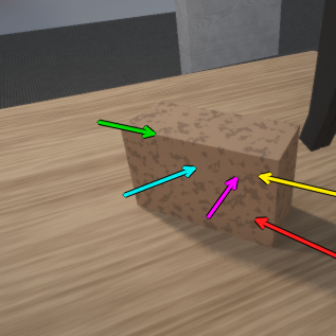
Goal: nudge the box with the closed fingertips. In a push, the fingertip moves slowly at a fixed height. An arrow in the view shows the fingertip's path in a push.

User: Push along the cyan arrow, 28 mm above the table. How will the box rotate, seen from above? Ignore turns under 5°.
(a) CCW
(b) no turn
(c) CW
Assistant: c
